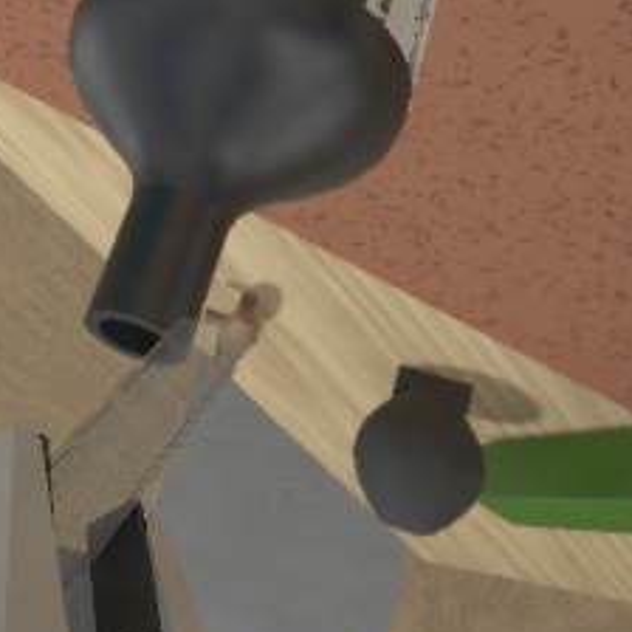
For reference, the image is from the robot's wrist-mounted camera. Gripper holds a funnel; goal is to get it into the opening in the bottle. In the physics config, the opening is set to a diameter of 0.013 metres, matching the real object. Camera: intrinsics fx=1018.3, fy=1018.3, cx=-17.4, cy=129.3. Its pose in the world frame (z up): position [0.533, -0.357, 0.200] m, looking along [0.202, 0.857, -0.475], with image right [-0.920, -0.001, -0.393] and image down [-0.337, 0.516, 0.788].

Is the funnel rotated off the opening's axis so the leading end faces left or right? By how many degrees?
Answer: Right, 19°
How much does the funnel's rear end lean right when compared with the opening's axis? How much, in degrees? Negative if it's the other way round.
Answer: -19
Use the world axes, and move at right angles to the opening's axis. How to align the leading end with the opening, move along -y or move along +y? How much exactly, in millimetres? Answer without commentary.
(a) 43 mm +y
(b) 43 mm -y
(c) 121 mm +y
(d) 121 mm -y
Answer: a
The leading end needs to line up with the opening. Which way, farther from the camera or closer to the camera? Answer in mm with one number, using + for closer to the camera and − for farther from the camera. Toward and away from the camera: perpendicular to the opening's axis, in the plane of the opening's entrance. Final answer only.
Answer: -43
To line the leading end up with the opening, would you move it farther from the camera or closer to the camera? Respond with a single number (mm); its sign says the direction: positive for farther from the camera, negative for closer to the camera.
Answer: +43
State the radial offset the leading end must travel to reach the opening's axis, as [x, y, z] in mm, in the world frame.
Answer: [8.5, 43.4, 0.0]
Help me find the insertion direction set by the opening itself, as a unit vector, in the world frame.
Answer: [0.00, 0.00, -1.00]
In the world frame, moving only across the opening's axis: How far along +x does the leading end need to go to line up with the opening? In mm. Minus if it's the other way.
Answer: +9
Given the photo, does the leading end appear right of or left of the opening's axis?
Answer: Right
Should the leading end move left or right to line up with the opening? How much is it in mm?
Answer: Left, 10 mm
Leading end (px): (207, 344)
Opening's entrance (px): (134, 338)
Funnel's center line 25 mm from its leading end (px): (81, 494)
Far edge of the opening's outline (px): (130, 351)
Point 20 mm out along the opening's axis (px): (94, 448)
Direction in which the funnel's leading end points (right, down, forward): [0.68, -0.60, 0.43]
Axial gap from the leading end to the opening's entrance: 14 mm
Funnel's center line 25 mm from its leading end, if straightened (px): (144, 540)
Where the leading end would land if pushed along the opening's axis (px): (238, 251)
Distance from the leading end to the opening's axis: 44 mm
